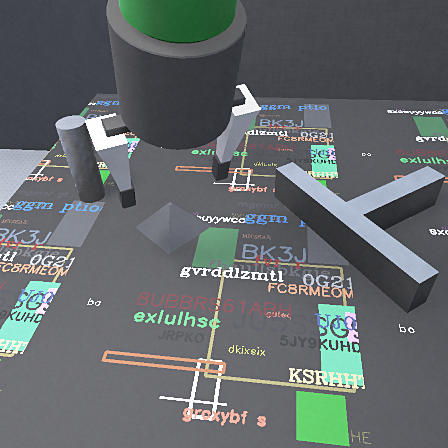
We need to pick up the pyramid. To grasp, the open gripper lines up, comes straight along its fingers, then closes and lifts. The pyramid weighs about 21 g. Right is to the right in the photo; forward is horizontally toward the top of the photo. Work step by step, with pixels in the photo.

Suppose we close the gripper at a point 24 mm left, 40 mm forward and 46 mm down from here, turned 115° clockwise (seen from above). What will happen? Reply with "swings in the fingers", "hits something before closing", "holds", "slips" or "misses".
Open fingertips: (162, 182) and (154, 226)
Their height above the table: 9 mm
Way in: a finger hits the pyramid at (159, 225).
Answer: hits something before closing
